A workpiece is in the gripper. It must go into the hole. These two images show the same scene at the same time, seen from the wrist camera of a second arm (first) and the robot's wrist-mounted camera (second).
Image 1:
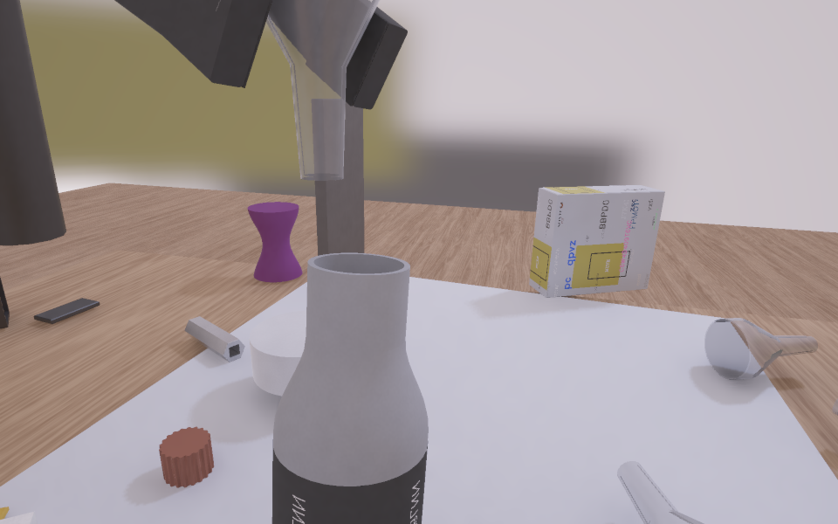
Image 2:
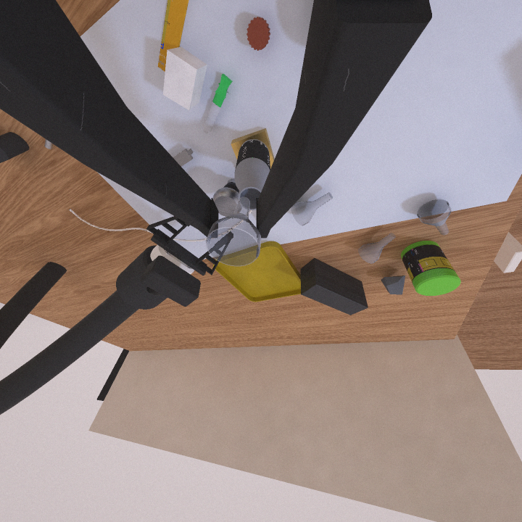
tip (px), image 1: (322, 178)
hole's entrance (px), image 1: (359, 262)
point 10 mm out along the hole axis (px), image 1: (361, 221)
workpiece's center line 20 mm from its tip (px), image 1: (319, 88)
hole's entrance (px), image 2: (251, 199)
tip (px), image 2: (244, 202)
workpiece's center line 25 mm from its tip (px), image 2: (240, 220)
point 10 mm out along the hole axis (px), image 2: (251, 205)
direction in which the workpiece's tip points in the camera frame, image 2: [0.08, -0.74, 0.67]
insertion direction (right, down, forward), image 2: [0.00, -0.74, 0.67]
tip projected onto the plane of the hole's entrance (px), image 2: (245, 190)
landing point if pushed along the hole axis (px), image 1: (319, 258)
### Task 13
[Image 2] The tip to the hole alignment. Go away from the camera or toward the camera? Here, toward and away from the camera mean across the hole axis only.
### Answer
away
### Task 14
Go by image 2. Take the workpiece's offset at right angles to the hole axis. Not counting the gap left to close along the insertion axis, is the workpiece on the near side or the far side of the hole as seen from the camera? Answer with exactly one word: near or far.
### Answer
near
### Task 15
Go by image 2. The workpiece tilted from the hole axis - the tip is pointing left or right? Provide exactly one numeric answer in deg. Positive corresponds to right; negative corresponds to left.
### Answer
4
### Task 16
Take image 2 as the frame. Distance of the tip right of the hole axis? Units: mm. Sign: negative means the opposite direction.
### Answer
-5.9
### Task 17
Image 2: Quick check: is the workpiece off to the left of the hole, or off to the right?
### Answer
It's off to the left.
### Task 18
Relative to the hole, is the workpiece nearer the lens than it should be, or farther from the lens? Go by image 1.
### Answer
Farther
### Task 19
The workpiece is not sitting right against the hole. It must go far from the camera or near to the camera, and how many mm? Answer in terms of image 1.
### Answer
Near to the camera, by 3.0 mm.
